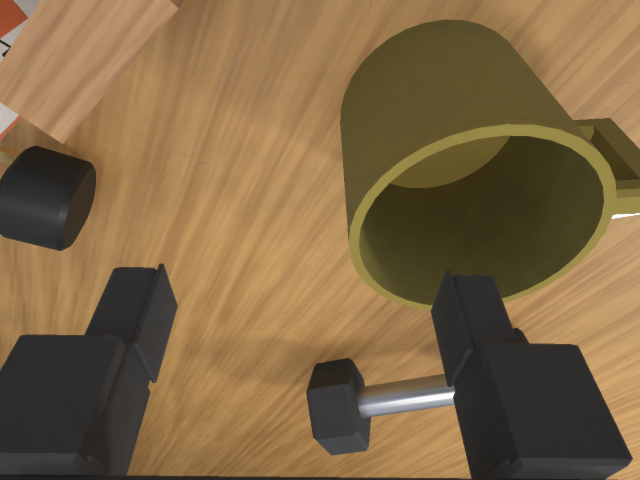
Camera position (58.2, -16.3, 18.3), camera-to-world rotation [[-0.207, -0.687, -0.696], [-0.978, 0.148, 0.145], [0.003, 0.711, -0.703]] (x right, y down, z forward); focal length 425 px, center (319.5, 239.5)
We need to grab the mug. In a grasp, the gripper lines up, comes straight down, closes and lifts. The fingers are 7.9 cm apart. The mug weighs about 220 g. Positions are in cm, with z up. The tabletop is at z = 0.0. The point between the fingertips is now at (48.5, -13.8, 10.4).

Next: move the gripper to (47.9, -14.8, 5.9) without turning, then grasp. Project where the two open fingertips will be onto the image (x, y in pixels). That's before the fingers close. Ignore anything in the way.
(232, 197) and (441, 203)

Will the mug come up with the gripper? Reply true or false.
true

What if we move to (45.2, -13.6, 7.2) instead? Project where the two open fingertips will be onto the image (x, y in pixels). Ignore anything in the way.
(222, 273) and (418, 277)

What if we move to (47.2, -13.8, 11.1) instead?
(184, 329) and (442, 333)

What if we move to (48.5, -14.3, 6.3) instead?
(210, 193) and (427, 200)

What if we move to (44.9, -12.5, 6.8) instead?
(200, 273) and (389, 277)
